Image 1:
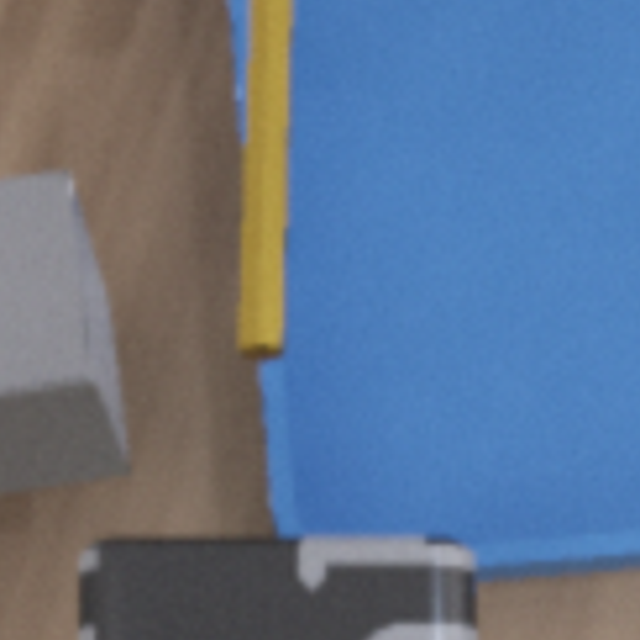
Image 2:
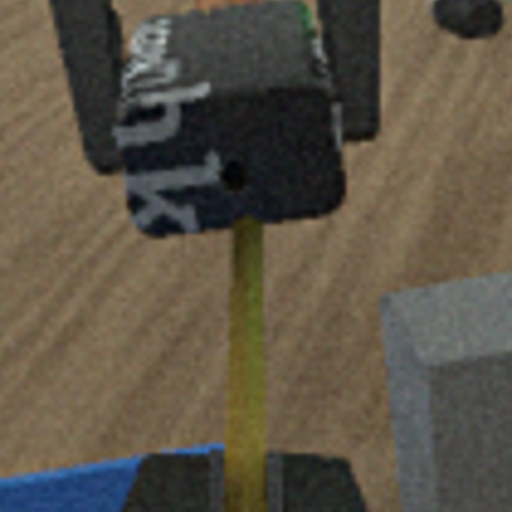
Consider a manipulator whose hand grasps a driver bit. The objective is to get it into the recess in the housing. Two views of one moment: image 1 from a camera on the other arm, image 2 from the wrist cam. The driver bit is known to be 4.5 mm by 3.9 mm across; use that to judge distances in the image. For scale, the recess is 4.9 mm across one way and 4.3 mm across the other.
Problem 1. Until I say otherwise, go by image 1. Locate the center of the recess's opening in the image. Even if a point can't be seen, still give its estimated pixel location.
(275, 570)
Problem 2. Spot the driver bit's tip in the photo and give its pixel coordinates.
(261, 355)
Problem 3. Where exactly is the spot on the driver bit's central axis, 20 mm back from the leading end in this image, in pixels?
(267, 150)
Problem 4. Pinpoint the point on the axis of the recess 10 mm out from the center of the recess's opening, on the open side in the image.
(275, 459)
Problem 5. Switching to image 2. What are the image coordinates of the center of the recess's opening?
(235, 178)
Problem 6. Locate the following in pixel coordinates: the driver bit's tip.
(247, 229)
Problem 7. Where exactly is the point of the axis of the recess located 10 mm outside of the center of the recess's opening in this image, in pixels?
(236, 202)
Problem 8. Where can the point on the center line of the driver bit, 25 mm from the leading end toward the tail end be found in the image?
(246, 310)
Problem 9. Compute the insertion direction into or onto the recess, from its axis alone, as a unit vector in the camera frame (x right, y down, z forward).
[-0.01, -0.39, 0.92]
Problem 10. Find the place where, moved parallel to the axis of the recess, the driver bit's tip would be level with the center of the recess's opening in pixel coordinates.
(244, 178)
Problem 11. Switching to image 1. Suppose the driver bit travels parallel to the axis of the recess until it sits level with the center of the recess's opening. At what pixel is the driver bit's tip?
(261, 570)
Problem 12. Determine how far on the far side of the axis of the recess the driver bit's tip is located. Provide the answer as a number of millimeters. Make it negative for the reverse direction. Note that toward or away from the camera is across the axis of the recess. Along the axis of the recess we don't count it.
0
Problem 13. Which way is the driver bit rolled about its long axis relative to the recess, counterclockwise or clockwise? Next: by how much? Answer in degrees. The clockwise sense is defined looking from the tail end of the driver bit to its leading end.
Hard to tell from this view: probably between 34 degrees clockwise and 5 degrees counterclockwise. A closer look or another angle would help.
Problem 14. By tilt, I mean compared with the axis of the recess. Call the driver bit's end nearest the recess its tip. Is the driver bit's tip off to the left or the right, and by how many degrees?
The left, 2°
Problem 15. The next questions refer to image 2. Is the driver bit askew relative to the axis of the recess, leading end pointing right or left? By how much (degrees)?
2 degrees right
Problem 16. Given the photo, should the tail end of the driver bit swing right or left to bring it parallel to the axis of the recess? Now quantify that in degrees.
2 degrees right
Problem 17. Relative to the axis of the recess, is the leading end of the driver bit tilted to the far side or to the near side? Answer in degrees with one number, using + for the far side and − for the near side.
0
